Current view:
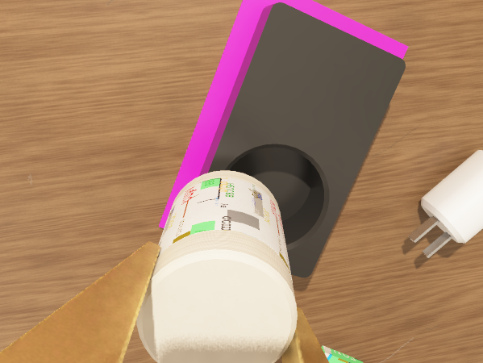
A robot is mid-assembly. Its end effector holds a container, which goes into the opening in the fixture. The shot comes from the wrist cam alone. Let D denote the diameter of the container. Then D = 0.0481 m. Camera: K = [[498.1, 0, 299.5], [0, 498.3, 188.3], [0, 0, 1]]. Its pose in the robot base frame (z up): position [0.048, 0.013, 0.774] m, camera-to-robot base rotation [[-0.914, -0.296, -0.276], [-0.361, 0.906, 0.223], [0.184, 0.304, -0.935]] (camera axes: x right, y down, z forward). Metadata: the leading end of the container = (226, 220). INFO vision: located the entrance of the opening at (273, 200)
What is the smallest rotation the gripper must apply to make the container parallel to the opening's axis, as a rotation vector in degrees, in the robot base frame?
[4, -3, 0]
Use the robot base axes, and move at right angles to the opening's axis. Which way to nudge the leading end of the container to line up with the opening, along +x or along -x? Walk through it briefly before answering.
Move right ≈ 22.8 mm, along [-0.83, -0.55, 0.00]
Move to the far side ≈ -0.2 mm, along [-0.55, 0.83, 0.00]
x: 22.8 × -0.83 + -0.2 × -0.55 = -18.8 mm
Final answer: -x
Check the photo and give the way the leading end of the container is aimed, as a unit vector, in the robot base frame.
[-0.06, -0.07, -1.00]
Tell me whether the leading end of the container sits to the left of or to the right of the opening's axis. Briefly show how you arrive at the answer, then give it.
Leading end at (226, 220), opening at (273, 200)
Gap along the axis ≈ 8.9 mm
Pushed straight in, it lands at (225, 213)
Its miss has a component of 49.8 px left
Scale that way ≈ 2.19 px/mm
Offset = 49.8 / 2.19 = 22.7 mm
Final answer: Left
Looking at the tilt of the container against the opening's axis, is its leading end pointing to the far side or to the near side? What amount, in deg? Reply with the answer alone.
Near side, 2°
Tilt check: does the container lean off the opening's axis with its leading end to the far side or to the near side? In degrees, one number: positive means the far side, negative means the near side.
-2
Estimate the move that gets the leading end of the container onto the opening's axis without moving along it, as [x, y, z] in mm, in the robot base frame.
[-18.8, -12.8, 0.0]
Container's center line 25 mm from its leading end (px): (224, 246)
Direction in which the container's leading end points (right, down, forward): [-0.11, -0.35, 0.93]
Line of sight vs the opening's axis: 21°
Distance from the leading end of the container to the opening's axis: 22.8 mm
